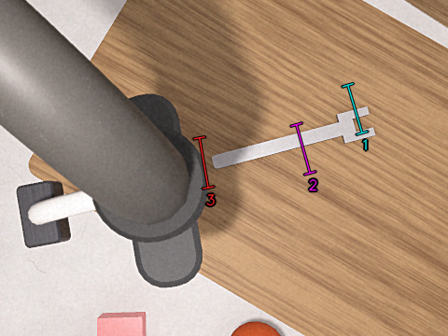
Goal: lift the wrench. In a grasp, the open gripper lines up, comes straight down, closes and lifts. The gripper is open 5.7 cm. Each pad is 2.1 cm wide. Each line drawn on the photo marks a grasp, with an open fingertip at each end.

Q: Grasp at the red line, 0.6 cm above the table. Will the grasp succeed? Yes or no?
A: No
